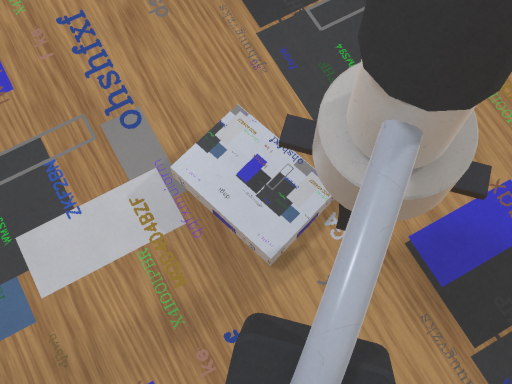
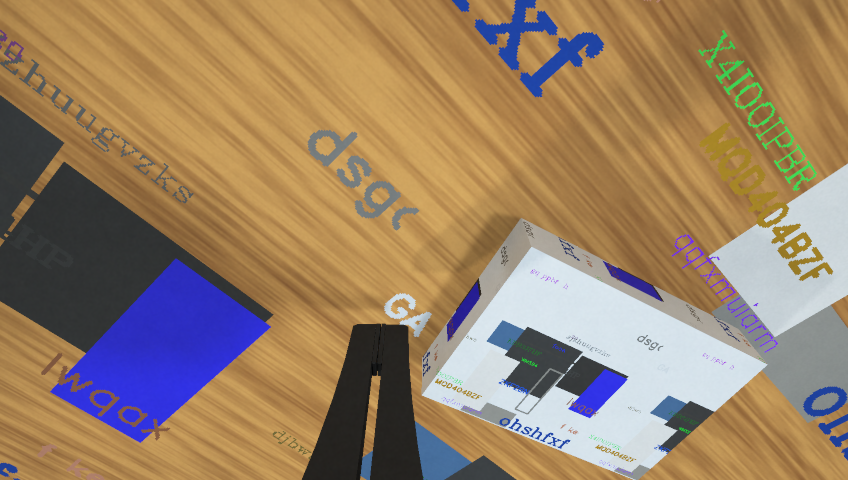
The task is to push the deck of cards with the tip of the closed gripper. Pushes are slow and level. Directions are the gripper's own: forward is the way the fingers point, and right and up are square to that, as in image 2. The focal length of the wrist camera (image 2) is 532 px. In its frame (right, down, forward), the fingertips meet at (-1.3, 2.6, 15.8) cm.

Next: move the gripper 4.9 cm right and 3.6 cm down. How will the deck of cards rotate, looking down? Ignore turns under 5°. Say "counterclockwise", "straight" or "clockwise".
counterclockwise

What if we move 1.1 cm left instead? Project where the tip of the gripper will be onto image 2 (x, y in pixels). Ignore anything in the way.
(344, 328)
